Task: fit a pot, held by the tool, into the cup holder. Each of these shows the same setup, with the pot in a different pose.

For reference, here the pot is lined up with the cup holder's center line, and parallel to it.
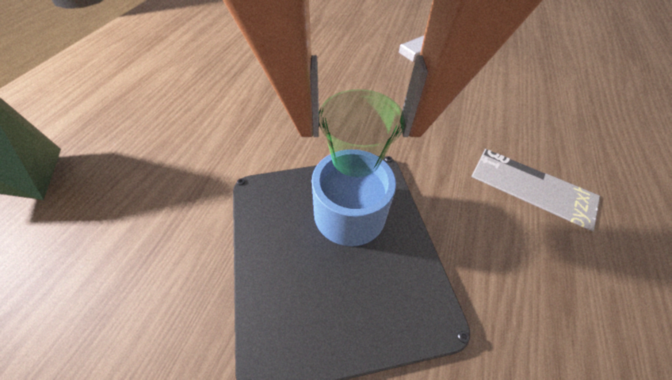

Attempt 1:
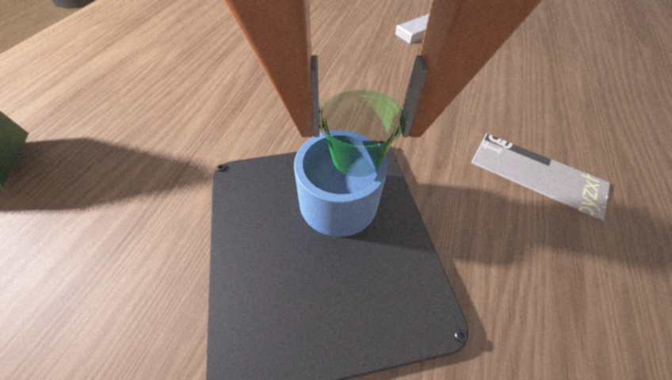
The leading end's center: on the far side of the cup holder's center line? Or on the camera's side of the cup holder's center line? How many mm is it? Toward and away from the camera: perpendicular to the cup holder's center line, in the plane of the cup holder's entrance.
Far side, 3.5 mm
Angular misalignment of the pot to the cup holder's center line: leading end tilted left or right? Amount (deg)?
Right, 1.1°
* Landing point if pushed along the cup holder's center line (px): [357, 158]
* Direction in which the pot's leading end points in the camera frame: [0.02, 0.58, 0.82]
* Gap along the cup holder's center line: 0.4 mm

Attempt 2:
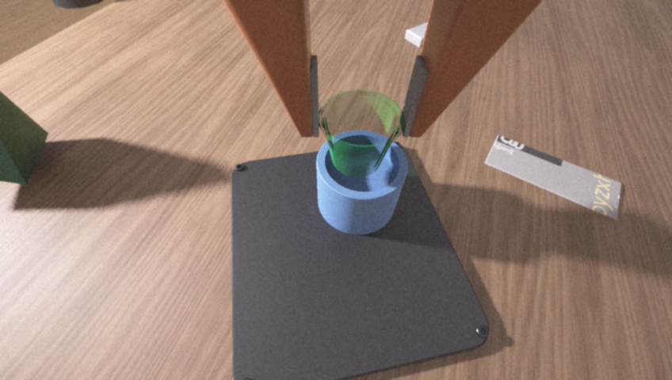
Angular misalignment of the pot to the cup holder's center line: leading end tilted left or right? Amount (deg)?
Right, 0.2°
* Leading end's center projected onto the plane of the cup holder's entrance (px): [356, 161]
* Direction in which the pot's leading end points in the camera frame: [0.00, 0.59, 0.81]
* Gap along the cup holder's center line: 2.3 mm

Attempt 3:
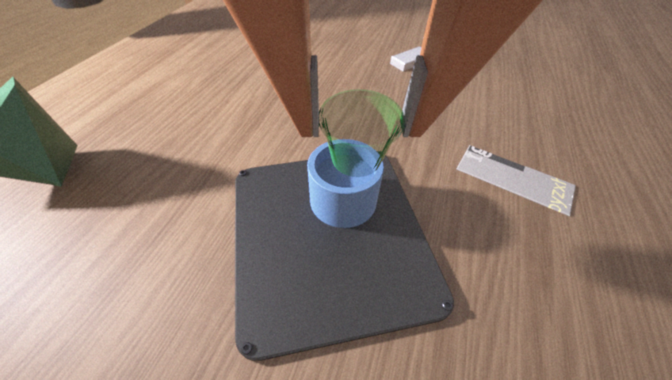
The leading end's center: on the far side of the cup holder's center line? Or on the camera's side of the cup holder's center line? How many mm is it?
Camera's side, 17.6 mm
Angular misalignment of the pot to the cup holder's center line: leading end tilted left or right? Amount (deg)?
Left, 0.5°
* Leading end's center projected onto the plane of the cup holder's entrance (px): [353, 189]
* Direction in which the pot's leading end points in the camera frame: [0.00, 0.59, 0.81]
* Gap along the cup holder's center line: 22.3 mm
